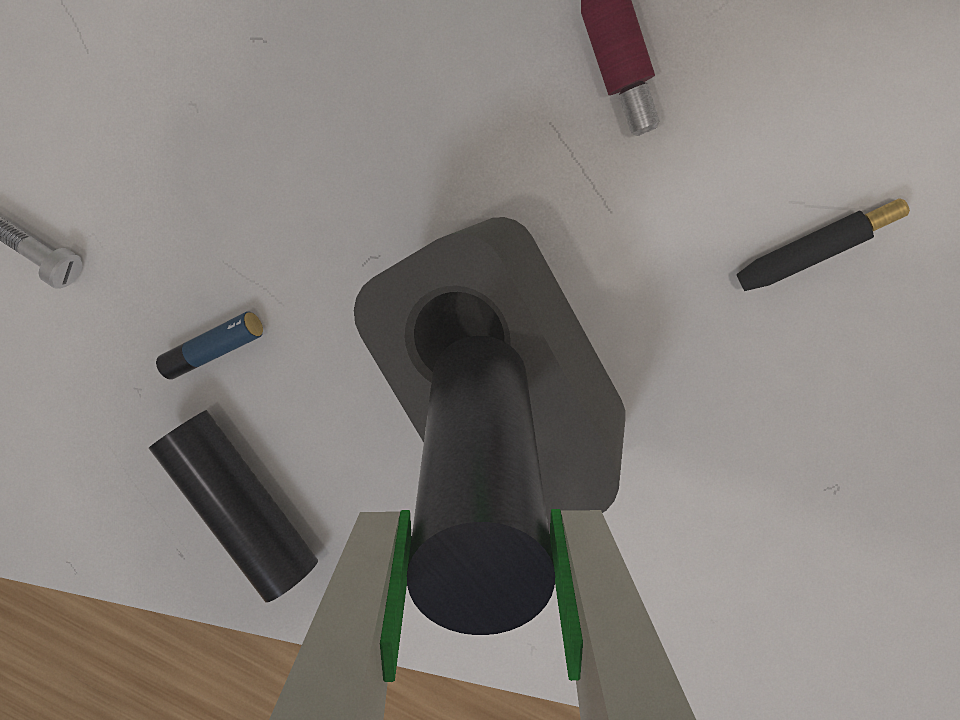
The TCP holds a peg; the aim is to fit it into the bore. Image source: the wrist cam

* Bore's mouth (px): (456, 339)
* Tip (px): (479, 378)
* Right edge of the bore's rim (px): (503, 342)
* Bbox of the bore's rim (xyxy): [411, 293, 502, 384]
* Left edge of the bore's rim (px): (411, 337)
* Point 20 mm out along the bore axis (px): (435, 360)
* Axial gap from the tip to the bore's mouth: 5 mm
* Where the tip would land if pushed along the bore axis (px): (484, 372)
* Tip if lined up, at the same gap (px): (451, 345)
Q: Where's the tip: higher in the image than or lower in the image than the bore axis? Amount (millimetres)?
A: Lower, 9 mm
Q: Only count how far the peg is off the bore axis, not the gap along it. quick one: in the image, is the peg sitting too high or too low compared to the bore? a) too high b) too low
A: b
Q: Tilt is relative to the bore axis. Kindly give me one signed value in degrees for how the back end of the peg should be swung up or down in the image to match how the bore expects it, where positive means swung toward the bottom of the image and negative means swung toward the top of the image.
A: -9.4°
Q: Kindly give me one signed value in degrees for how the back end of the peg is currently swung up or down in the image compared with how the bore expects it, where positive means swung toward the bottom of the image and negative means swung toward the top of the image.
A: +9.4°
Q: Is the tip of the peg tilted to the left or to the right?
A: The tip is tilted to the left.
